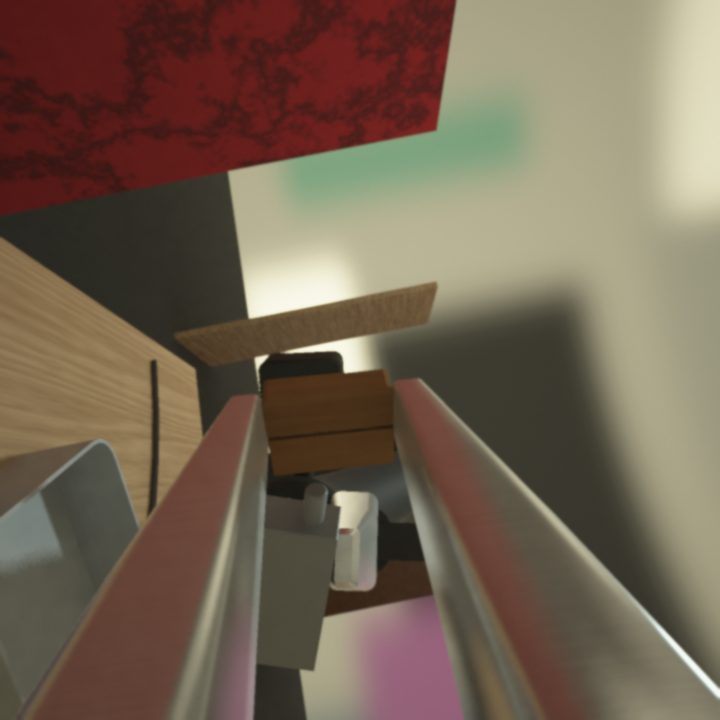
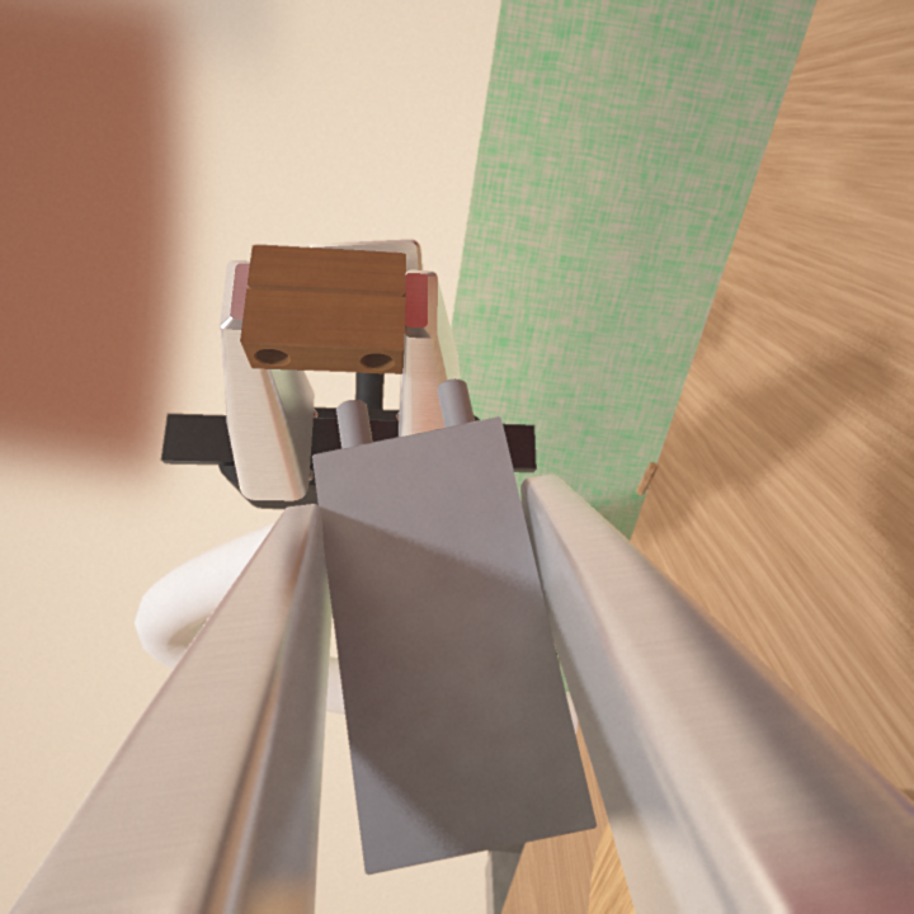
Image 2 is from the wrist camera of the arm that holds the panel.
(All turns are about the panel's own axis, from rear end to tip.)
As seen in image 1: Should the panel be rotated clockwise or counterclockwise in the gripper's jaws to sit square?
counterclockwise

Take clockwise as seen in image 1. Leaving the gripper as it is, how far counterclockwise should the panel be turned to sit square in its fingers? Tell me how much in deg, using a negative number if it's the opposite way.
+5

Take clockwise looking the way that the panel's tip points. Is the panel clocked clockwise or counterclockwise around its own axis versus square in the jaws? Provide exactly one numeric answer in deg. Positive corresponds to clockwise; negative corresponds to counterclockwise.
-5

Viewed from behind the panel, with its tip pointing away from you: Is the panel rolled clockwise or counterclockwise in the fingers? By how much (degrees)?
counterclockwise, 5°
